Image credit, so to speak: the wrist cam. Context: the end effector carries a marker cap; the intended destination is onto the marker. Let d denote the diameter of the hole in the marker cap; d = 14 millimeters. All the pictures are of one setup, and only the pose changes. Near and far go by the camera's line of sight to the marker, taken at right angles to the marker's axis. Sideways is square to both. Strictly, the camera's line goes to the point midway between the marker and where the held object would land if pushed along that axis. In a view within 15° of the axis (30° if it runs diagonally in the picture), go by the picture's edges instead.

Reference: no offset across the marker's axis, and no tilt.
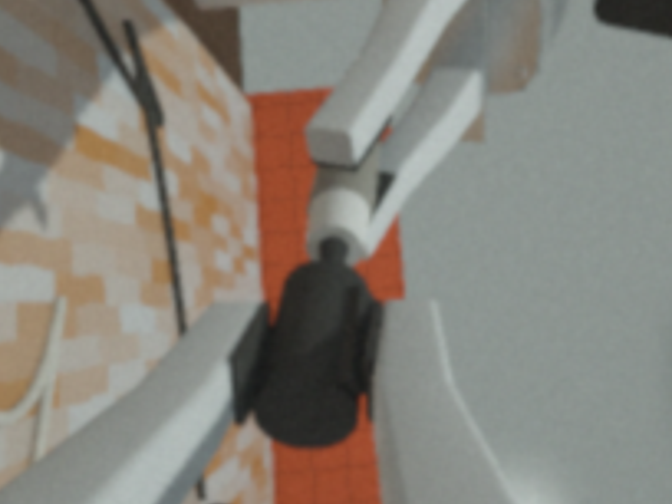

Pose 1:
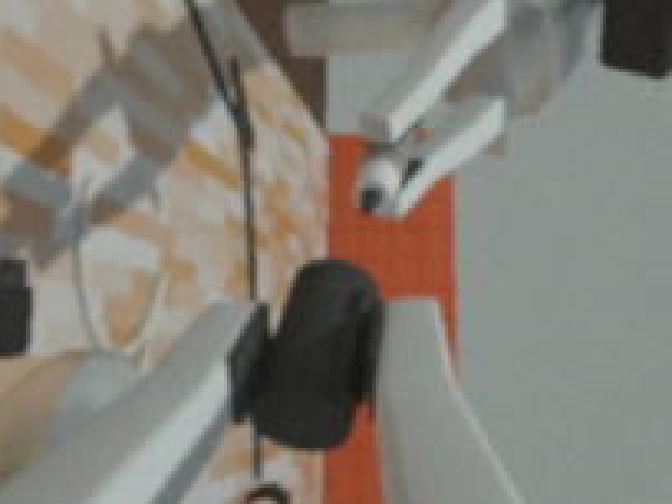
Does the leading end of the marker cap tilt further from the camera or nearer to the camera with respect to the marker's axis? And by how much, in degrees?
Nearer, 9.6°
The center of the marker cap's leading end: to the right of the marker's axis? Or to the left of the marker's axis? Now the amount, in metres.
0.000 m
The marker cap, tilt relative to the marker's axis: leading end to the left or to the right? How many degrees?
Left, 4.4°
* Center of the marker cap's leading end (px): (336, 288)
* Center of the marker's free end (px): (366, 210)
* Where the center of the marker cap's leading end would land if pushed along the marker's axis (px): (392, 141)
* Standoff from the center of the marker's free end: 0.070 m

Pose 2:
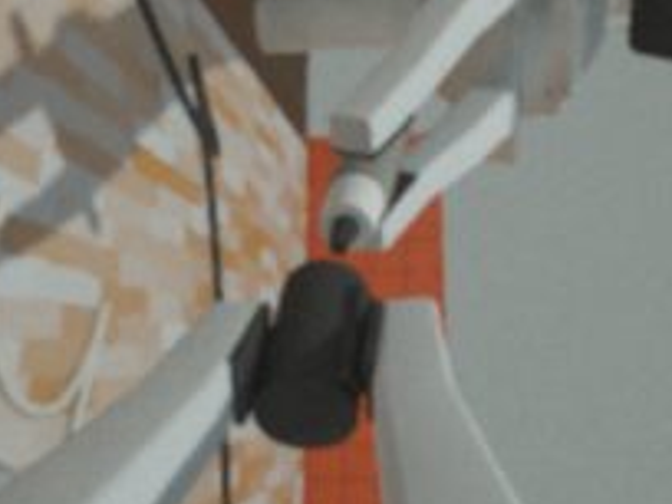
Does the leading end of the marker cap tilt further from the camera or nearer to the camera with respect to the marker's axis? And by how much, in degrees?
Nearer, 3.0°
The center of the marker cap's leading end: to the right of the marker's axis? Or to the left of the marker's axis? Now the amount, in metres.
Right, 0.001 m
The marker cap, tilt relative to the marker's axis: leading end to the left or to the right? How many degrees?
Left, 6.7°
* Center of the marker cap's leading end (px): (326, 292)
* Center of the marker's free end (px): (338, 248)
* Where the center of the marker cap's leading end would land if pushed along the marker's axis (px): (339, 257)
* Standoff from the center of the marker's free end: 0.012 m
